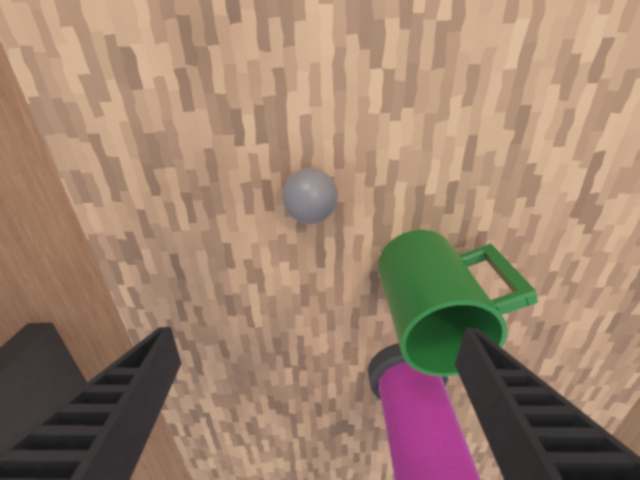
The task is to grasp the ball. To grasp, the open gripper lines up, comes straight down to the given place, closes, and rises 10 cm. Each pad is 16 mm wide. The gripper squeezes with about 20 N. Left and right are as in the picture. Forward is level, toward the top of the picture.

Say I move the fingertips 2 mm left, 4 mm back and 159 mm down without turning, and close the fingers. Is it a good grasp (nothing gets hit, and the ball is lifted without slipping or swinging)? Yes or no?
Yes

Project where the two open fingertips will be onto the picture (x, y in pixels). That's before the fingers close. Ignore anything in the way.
(256, 188) and (376, 188)

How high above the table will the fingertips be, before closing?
27 mm

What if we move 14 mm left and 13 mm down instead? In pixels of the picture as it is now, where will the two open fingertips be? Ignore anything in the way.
(150, 317) and (405, 318)

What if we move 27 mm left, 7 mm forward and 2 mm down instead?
(88, 325) and (377, 327)

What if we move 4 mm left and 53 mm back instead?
(196, 440) and (422, 441)

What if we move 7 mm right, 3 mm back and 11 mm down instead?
(209, 328) and (465, 329)

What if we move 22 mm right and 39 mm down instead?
(264, 274) and (476, 276)

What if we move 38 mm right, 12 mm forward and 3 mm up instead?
(293, 325) and (600, 326)

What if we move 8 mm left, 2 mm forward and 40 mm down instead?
(194, 270) and (407, 271)

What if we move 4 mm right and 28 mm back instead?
(203, 400) and (454, 401)
